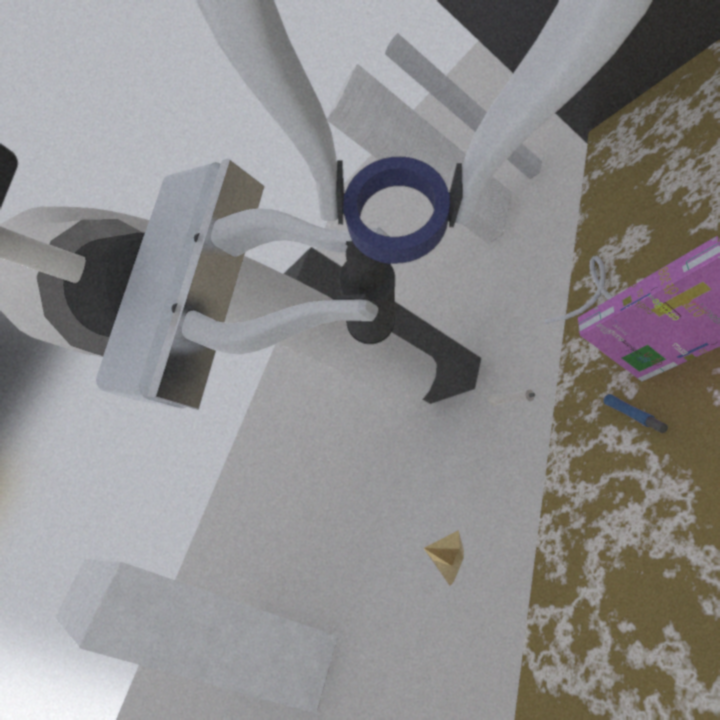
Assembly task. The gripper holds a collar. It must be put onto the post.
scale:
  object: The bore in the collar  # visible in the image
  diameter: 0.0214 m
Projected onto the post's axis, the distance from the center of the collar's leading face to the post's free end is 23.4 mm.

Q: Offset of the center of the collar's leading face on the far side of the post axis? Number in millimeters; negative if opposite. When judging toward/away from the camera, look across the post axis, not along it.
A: -2.6
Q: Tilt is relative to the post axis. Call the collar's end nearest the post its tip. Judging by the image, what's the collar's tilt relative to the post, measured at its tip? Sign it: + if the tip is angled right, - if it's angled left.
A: 4°
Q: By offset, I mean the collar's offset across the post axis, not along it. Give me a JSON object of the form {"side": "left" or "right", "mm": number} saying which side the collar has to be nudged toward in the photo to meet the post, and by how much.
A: {"side": "left", "mm": 10.2}
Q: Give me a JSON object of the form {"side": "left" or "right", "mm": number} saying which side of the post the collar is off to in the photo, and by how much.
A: {"side": "right", "mm": 10.2}
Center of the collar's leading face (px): (397, 218)
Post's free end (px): (364, 250)
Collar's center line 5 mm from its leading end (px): (396, 208)
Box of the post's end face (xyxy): [351, 238, 378, 263]
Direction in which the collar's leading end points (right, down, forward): [0.10, 0.29, 0.95]
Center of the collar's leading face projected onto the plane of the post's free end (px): (396, 256)
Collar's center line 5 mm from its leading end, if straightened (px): (397, 208)
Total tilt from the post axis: 4 degrees
